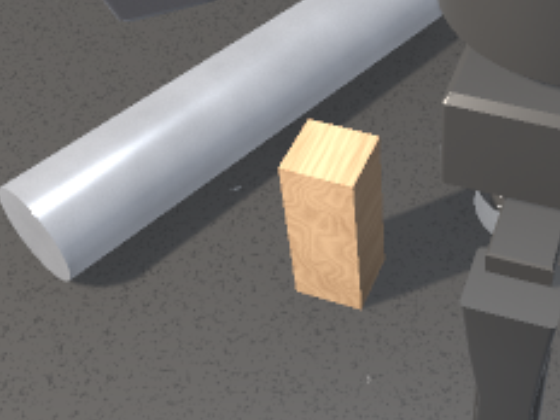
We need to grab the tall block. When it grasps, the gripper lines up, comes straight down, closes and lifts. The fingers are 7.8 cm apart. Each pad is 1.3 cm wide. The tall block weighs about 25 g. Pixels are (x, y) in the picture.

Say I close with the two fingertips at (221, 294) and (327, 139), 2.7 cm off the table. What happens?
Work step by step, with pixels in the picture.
Way in: clear.
Between the pads: nothing. They close 0.3 cm to the side of it.
Answer: The fingers miss it, and close on air.
